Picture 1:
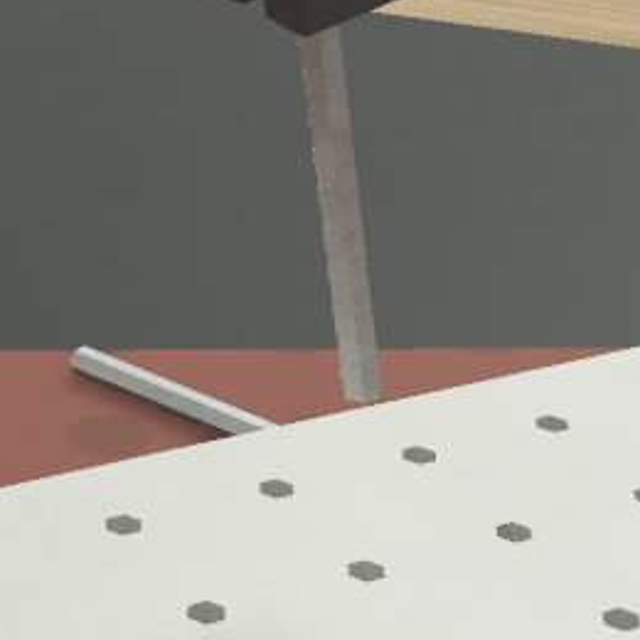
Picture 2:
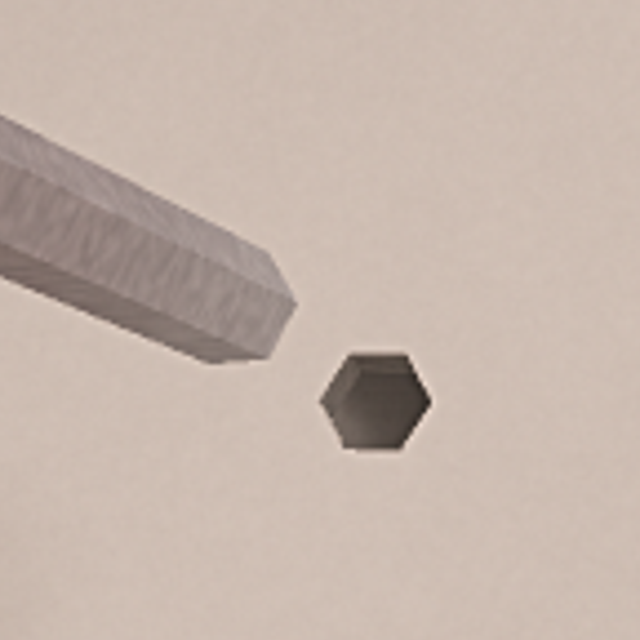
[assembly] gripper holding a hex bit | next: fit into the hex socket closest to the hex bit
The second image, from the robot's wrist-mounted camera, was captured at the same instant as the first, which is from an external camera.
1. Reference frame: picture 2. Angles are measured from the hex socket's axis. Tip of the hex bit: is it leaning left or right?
Right.

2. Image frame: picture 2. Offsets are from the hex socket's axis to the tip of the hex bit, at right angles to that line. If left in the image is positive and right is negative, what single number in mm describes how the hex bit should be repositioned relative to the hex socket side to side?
-3 mm

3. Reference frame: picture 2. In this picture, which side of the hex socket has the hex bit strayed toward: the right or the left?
It has strayed toward the left.
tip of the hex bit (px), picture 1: (362, 392)
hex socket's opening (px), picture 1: (366, 571)
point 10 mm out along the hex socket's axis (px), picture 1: (372, 501)
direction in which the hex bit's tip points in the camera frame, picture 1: [0.14, 0.85, 0.51]
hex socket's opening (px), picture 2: (375, 401)
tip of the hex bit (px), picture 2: (241, 309)
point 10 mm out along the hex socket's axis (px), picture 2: (355, 368)
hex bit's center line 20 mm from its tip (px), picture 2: (52, 222)
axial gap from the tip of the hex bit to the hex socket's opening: 26 mm
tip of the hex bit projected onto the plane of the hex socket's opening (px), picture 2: (306, 403)
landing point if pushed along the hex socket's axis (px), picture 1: (345, 577)
